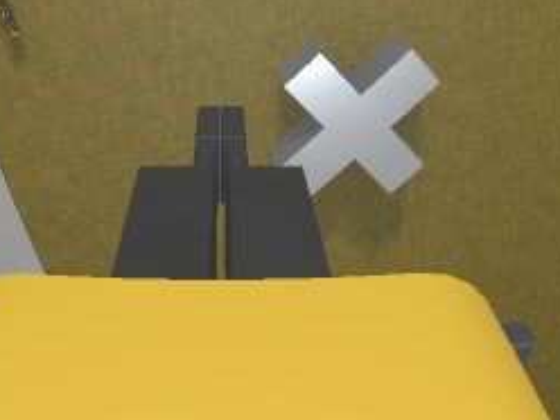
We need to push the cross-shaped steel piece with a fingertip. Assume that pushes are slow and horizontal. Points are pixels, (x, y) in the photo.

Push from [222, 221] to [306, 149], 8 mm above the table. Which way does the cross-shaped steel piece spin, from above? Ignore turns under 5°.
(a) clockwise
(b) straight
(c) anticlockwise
b
